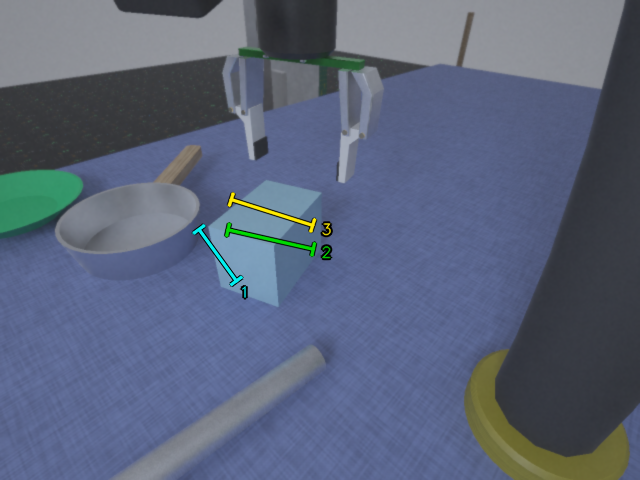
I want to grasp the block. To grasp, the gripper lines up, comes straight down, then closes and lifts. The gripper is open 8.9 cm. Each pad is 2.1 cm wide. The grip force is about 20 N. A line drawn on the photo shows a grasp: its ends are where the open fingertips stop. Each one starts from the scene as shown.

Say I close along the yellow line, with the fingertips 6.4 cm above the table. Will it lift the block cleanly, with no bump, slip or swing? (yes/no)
yes

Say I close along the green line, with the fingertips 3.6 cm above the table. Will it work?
Yes
